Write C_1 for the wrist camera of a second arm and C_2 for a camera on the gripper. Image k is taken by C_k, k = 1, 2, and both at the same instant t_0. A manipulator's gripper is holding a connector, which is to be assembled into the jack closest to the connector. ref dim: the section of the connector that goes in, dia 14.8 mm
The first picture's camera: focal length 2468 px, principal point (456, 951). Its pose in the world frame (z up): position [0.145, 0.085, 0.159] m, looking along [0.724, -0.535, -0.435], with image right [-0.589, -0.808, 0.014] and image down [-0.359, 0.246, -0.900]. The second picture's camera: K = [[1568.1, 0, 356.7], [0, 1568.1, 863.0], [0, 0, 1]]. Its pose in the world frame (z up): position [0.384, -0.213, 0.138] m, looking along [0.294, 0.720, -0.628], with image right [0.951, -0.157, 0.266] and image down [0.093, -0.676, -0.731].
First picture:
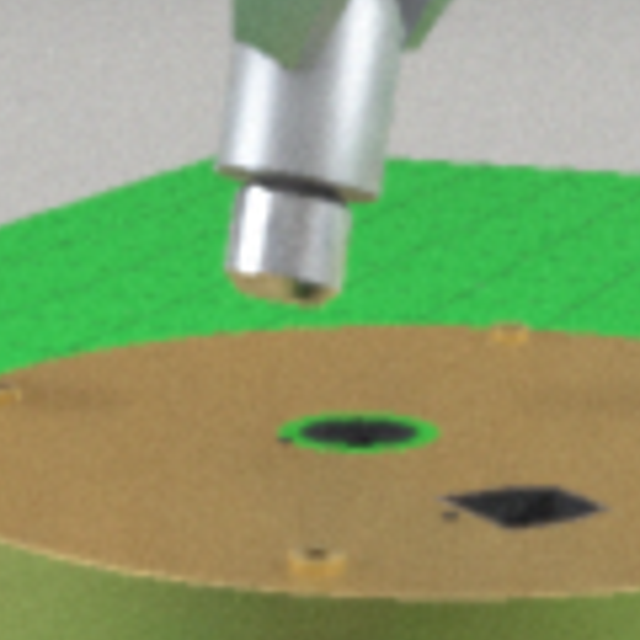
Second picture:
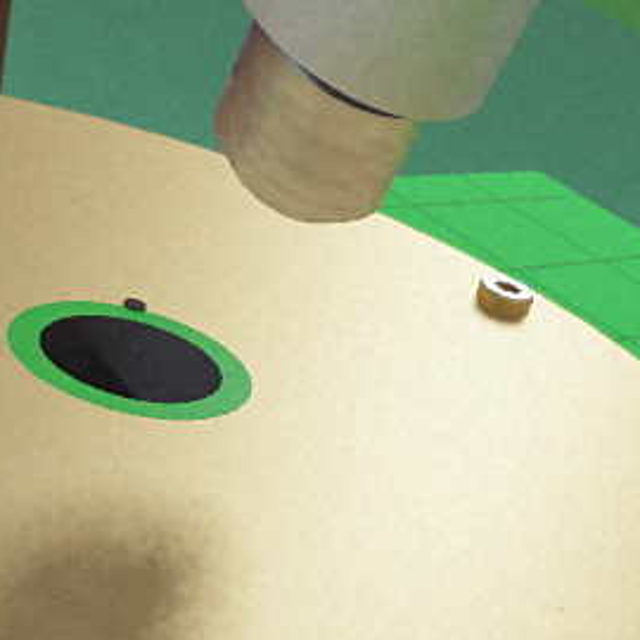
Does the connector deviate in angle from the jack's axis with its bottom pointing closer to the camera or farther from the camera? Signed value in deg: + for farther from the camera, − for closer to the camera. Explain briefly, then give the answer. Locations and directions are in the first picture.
If it were straight, the connector would be seen about 79° from end-on
It's seen about 95° from end-on
Its top leans 95 - 79 = 16° farther from the camera, so its bottom points closer to the camera
Answer: -16
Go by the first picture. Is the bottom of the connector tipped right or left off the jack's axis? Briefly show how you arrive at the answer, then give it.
Bottom at (279, 299)
20 mm back along its center line: (304, 135)
If it were straight, that would be at (277, 132)
The difference has a component of 26.7 px right
At about 8.16 px/mm, that's 26.7 / 8.16 = 3.3 mm
Its top leans asin(3.3 / 20) = 9° that way, so its bottom points left
Answer: left
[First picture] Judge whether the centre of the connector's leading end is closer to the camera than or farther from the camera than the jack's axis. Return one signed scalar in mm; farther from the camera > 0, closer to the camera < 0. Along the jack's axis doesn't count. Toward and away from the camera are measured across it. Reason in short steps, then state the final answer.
The first picture: bottom at (279, 299), jack at (359, 432)
The second picture: bottom at (289, 178), jack at (131, 358)
Let g be the gap along the axis, d the offset away from the first picture's camera, and s the offset to the right in the first picture
s ≈ -9.8 mm
In the first picture it looks 16.3 mm out along the axis: 0.97 g + 0.24 d = 16.3
In the second picture it looks 9.6 mm across the axis (right is positive): 0.9 d - 0.43 s = 9.6
Solving: g = 15.3 mm, d = 6.0 mm
Answer: +6.0
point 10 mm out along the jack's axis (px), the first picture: (358, 352)
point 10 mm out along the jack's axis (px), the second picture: (154, 239)
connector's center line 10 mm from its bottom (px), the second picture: (340, 69)
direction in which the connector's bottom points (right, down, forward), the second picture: [-0.43, 0.49, 0.76]
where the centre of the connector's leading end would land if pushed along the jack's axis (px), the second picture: (247, 355)
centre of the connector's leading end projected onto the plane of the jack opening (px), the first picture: (282, 420)
